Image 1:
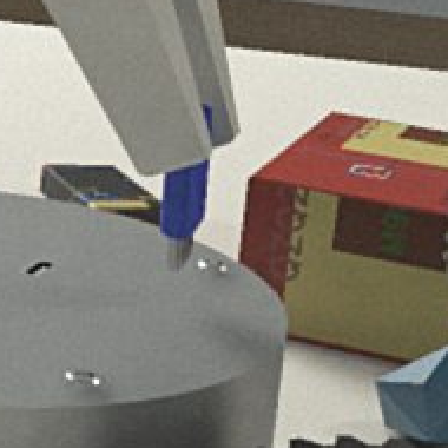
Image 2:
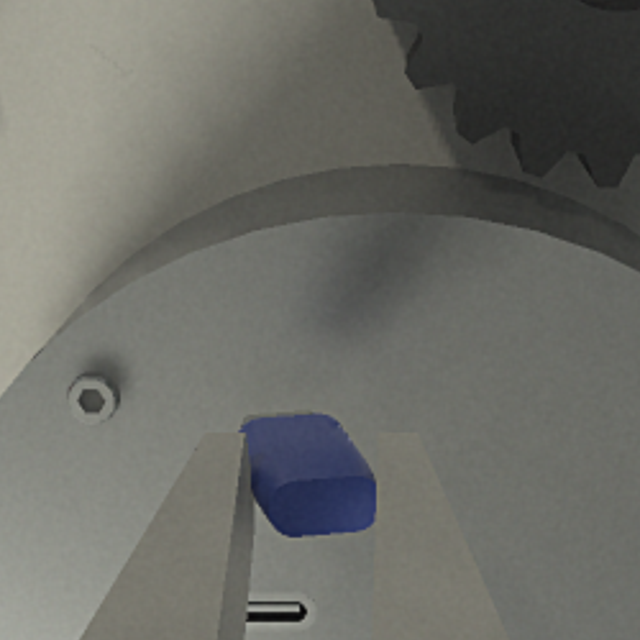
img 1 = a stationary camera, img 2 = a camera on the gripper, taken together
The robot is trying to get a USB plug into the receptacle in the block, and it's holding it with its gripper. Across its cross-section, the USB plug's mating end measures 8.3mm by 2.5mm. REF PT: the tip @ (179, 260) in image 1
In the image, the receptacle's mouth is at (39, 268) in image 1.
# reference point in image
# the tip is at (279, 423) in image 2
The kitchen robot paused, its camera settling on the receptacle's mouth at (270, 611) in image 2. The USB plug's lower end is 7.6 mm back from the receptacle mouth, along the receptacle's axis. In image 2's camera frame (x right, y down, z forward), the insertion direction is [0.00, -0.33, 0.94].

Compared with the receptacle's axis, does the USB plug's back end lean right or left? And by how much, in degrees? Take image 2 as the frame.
Right, 13°
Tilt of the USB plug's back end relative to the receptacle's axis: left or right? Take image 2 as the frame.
Right
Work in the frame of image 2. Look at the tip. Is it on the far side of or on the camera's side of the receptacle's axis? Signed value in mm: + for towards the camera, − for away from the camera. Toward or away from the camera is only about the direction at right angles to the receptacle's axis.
26.0
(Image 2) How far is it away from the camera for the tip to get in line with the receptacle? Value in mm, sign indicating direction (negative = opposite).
26.0
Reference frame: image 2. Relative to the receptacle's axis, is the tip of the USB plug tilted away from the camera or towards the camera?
Away
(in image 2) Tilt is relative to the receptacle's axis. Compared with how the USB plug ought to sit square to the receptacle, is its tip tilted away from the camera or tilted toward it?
Away from the camera
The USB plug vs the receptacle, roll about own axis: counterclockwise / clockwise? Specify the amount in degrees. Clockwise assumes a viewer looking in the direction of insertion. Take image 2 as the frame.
0°
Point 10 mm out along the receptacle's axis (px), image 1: (44, 214)
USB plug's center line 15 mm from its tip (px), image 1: (185, 183)
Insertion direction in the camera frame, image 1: [-0.09, 0.98, 0.17]
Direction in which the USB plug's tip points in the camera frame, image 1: [-0.04, 0.92, 0.40]
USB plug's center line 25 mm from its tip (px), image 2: (320, 496)
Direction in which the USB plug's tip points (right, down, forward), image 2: [-0.24, -0.28, 0.93]
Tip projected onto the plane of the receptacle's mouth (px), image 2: (285, 401)
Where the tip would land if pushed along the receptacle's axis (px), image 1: (174, 302)
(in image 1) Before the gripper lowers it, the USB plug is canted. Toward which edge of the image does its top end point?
Left
